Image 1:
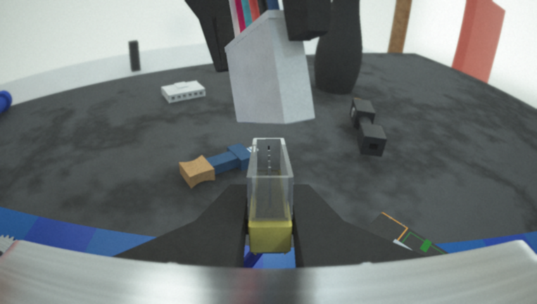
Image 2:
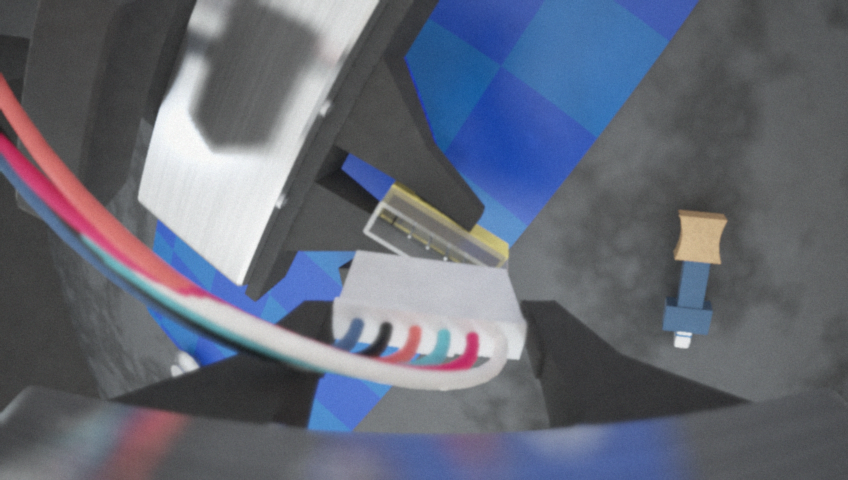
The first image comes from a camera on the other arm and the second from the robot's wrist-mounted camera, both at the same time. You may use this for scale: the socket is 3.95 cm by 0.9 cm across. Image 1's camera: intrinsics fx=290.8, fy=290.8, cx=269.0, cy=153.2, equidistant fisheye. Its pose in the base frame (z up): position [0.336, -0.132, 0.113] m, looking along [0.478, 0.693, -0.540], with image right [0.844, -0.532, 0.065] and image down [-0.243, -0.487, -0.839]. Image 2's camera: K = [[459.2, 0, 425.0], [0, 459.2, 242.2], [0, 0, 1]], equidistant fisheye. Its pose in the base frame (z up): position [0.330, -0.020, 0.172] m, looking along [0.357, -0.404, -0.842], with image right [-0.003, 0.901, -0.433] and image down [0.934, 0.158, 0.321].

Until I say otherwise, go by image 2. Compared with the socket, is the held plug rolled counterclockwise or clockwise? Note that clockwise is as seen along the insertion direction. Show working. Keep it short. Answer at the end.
Across its leading end, its midline runs from (355,264) to (502,283)
Matched to the socket, that would run from (364,238) to (491,307)
So it's rolled about 23° counterclockwise
=> counterclockwise
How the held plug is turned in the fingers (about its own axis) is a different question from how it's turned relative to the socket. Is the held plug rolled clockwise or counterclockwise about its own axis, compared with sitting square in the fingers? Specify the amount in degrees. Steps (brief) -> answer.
Across its leading end, its midline runs from (355,264) to (502,283)
Square in the fingers, that would run from (355,273) to (503,274)
So it's rolled about 8° clockwise
=> clockwise, 8°
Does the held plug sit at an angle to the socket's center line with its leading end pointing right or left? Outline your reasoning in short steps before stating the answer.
Leading end at (429,274)
20 mm back along its center line: (429,313)
If it were straight, that would be at (415,318)
The difference has a component of 11.9 px right
At about 4.48 px/mm, that's 11.9 / 4.48 = 2.7 mm
Its tail end leans asin(2.7 / 20) = 8° that way, so its leading end points left
=> left
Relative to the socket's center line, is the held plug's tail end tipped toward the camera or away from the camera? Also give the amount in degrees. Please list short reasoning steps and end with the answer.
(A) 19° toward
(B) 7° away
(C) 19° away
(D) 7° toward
Leading end at (429,274)
20 mm back along its center line: (429,313)
If it were straight, that would be at (415,318)
The difference has a component of 8.4 px toward the camera
At about 3.57 px/mm, that's 8.4 / 3.57 = 2.4 mm
Its tail end leans asin(2.4 / 20) = 7° that way, so its leading end points away from the camera
=> D
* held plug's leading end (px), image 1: (269,120)
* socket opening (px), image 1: (269,153)
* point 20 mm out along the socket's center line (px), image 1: (269,89)
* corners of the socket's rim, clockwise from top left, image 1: (256,138), (280,138), (288,175), (252,175)
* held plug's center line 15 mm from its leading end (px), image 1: (261,72)
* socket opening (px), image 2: (435,255)
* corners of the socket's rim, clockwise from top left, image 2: (382,206), (502,280), (484,301), (368,231)
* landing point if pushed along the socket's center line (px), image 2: (435,255)
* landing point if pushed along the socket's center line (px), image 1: (269,153)
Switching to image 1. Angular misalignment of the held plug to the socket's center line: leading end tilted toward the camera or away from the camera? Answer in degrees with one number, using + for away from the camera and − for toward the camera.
-6
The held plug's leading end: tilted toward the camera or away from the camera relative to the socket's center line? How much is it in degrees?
toward, 6°
